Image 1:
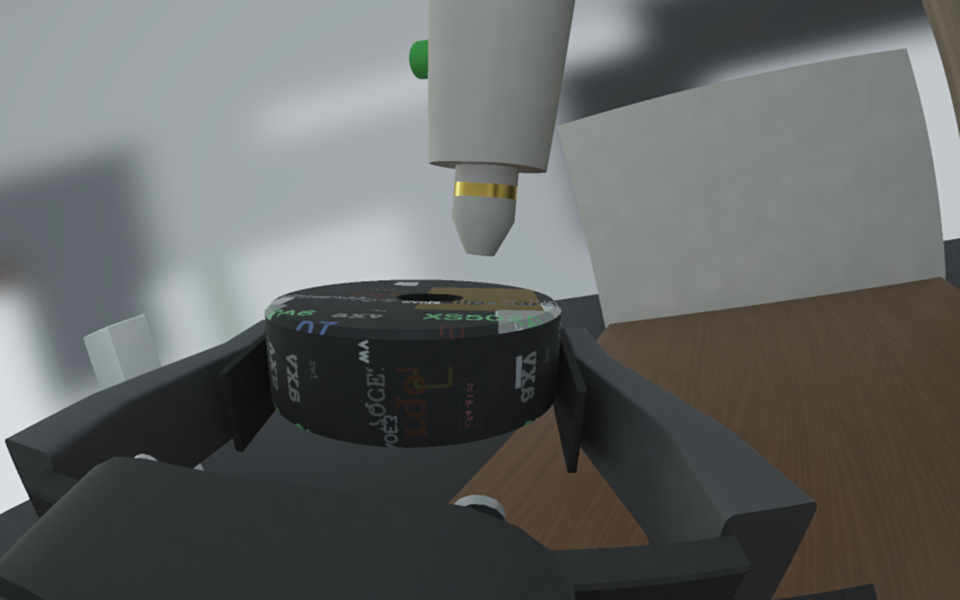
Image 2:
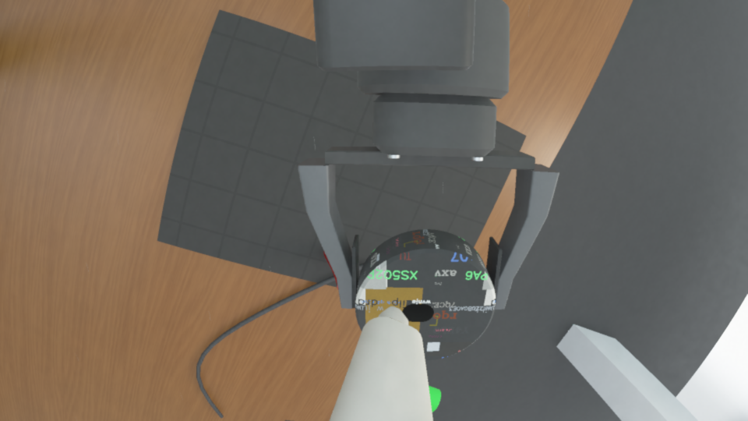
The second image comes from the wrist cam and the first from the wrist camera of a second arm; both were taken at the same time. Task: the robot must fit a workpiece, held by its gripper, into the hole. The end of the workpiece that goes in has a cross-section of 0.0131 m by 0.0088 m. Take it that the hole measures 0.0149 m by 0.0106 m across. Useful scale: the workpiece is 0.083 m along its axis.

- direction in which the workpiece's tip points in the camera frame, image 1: [-0.08, 0.98, 0.17]

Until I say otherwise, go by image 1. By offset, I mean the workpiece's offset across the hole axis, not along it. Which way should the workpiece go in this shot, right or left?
It should go left.

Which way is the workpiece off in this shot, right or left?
It's off to the right.
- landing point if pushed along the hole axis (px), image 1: x=479, y=305
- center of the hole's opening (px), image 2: x=417, y=313
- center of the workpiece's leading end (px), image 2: x=394, y=311
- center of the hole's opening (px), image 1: x=430, y=297
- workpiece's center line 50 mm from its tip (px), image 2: x=385, y=401

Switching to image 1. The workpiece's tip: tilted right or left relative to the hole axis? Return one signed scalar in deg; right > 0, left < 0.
-4

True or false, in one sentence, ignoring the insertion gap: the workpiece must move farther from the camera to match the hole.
True, it must move farther from the camera.

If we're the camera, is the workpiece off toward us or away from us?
toward us
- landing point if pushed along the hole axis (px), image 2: x=394, y=296
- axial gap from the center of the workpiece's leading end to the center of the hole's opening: 1.05 cm
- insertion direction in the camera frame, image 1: [-0.02, 0.99, 0.17]
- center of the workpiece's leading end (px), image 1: x=480, y=254

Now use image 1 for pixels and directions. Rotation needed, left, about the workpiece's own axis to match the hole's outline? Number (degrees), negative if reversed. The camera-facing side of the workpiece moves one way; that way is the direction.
-25
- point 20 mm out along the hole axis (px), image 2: x=420, y=341

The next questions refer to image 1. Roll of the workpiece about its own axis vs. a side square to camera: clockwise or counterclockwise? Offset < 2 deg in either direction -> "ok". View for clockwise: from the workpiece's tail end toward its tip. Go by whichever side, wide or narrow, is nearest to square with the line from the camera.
clockwise
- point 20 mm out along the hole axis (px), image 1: x=430, y=207

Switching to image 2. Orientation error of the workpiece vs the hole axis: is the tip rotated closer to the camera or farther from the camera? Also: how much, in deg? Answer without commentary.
0 deg
